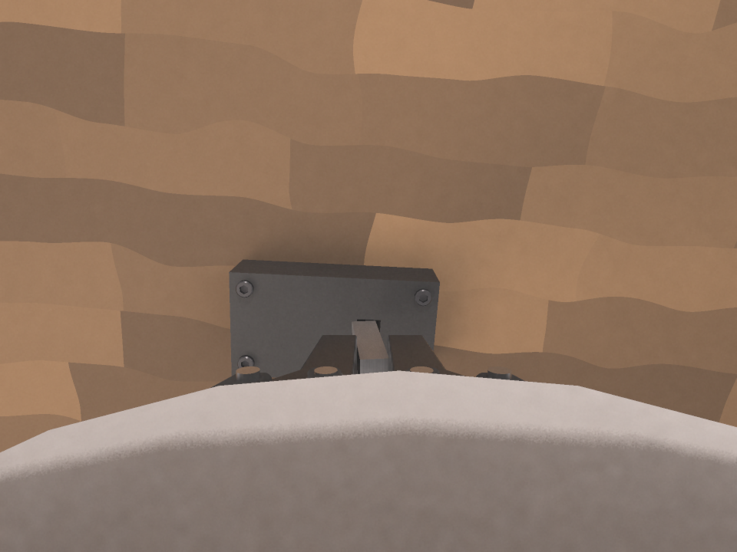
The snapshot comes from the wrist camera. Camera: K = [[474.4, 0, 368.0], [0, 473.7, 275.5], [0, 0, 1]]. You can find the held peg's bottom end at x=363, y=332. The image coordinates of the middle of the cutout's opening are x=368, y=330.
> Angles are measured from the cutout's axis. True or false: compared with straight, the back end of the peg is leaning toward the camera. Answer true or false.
true

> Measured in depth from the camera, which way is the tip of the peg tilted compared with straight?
Away from the camera

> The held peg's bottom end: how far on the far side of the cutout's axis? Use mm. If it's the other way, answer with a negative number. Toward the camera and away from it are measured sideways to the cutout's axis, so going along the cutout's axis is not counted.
-5

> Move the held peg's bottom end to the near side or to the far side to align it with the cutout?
Far side

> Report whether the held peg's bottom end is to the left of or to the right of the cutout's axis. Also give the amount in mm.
2 mm left

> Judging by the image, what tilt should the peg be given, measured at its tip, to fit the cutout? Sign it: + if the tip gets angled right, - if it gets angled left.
5°

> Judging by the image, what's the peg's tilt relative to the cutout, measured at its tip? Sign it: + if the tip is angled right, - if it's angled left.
-5°
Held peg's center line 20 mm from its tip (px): x=370, y=355
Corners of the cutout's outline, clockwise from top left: x=357, y=319, x=380, y=320, x=379, y=342, x=356, y=340
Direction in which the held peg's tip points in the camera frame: [-0.10, -0.22, 0.97]
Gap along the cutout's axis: 15 mm
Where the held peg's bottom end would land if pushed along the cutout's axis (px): x=363, y=316
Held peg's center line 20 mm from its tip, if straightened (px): x=363, y=358
